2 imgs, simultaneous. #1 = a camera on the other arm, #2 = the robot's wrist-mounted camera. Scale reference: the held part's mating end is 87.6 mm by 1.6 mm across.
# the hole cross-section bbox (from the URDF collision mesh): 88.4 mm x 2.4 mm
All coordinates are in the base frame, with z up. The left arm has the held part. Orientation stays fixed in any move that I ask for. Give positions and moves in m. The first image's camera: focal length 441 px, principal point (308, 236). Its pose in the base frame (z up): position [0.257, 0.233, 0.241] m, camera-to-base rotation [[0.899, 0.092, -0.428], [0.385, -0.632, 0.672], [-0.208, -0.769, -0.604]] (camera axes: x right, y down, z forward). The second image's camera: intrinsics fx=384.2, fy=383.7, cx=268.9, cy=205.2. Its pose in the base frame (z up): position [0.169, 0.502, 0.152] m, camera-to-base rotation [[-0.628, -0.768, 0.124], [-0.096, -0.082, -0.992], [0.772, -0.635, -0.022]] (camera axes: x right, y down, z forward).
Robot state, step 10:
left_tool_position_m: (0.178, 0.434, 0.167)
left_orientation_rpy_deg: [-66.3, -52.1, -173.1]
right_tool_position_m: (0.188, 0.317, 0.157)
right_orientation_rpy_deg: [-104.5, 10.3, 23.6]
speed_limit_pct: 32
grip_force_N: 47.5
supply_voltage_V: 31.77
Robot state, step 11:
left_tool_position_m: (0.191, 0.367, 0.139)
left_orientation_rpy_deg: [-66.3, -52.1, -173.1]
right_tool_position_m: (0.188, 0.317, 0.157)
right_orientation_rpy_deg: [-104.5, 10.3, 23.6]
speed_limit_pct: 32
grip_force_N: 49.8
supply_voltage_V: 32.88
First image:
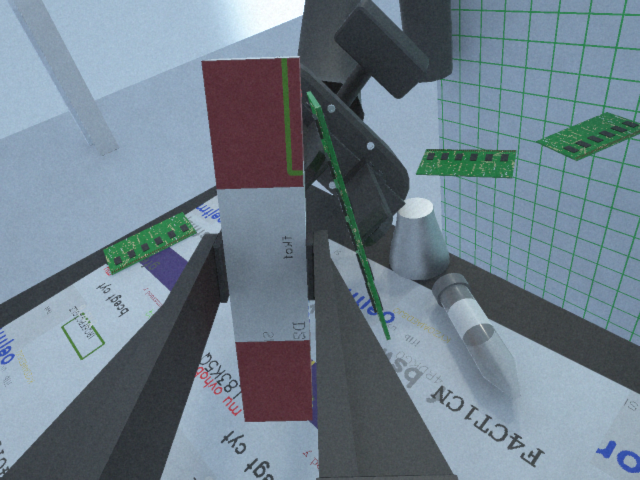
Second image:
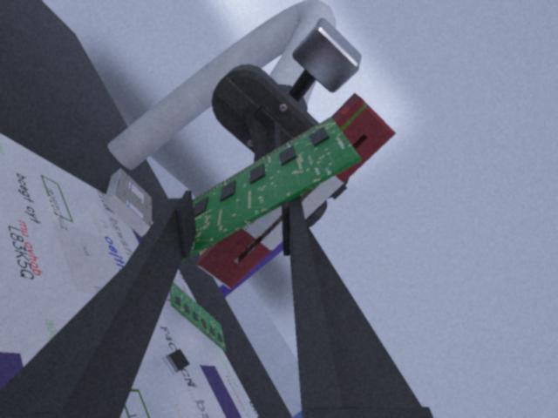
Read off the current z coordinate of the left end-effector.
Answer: 0.139 m
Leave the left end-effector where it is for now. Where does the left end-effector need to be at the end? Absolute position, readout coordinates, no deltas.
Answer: (0.191, 0.367, 0.139)
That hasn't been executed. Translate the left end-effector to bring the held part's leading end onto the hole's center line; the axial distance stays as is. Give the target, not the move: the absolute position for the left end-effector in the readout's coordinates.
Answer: (0.164, 0.356, 0.147)
